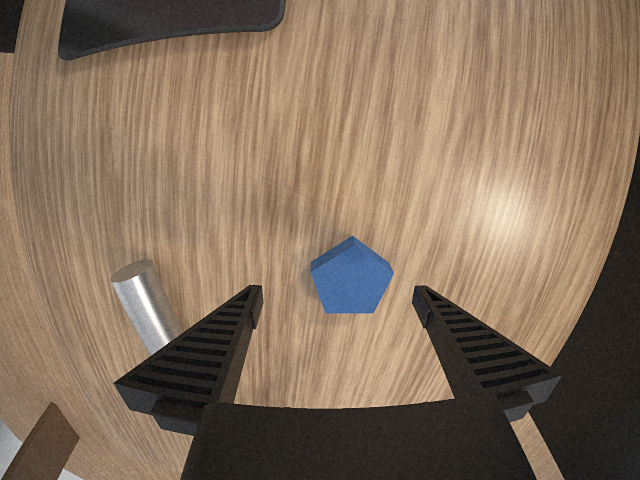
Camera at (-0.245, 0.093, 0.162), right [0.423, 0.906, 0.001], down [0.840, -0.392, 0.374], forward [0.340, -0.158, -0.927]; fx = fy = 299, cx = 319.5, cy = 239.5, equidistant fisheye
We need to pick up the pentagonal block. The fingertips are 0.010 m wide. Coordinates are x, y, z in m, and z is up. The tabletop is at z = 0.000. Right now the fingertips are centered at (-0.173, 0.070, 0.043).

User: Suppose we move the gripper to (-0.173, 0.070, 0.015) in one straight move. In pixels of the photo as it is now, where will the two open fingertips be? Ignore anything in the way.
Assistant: (271, 267) and (399, 267)

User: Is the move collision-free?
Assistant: Yes

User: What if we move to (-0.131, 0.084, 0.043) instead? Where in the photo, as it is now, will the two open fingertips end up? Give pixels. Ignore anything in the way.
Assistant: (326, 345) and (453, 339)

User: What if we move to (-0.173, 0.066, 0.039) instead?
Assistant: (257, 291) and (403, 292)
